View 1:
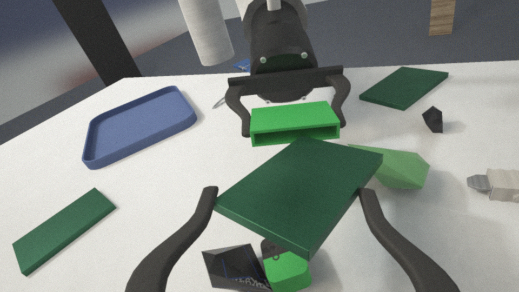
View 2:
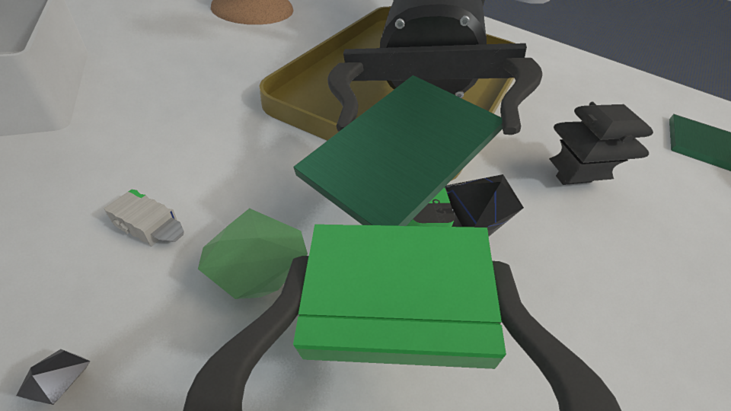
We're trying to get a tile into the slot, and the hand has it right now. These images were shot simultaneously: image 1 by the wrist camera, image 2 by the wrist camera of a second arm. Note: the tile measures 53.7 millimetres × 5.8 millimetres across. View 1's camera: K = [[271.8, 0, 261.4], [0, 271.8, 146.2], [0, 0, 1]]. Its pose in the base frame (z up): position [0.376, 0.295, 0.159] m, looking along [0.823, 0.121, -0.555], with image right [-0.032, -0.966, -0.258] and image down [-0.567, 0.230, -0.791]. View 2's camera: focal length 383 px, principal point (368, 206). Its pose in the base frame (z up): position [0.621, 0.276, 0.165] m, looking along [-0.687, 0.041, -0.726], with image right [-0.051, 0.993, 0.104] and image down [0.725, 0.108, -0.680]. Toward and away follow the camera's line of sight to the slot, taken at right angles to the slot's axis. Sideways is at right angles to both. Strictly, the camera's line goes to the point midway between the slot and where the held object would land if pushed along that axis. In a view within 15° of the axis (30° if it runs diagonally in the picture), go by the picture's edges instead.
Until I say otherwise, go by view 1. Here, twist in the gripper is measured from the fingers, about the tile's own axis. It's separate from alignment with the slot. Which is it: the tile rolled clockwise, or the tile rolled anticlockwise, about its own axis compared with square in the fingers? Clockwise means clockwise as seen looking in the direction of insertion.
anticlockwise
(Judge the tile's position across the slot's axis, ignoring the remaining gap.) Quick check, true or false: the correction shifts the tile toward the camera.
True
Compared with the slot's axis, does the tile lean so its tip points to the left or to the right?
right
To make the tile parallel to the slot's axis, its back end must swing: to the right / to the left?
right
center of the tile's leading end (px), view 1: (338, 147)
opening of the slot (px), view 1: (295, 135)
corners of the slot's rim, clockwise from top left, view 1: (253, 133), (336, 125), (336, 136), (254, 144)
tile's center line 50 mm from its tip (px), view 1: (294, 189)
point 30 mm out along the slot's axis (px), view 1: (300, 157)
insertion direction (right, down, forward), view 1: [0.00, -0.48, 0.88]
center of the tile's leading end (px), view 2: (337, 203)
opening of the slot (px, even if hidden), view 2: (399, 235)
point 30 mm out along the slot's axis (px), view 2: (400, 174)
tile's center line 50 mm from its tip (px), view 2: (415, 135)
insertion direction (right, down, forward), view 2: [-0.06, 0.79, -0.60]
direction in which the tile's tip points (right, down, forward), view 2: [-0.68, 0.62, -0.40]
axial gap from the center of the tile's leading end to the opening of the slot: 17 mm
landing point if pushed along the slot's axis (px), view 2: (332, 238)
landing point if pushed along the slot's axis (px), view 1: (332, 135)
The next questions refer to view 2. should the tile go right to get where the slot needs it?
yes
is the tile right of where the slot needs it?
no
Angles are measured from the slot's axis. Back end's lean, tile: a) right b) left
a
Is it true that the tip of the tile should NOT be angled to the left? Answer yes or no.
yes
